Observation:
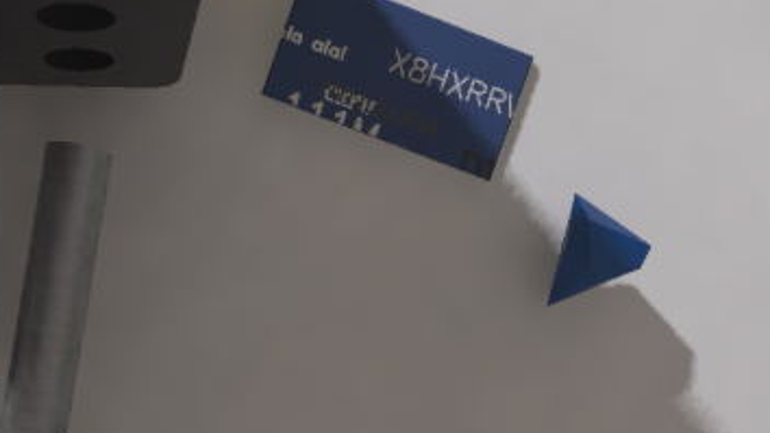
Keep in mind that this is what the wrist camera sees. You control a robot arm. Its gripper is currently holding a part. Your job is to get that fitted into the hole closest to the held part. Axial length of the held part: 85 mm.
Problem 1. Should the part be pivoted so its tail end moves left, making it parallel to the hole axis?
no
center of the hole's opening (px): [79, 60]
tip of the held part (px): [79, 151]

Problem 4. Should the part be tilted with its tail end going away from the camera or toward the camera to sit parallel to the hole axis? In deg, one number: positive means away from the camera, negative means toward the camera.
0.3
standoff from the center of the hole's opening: 16.7 mm
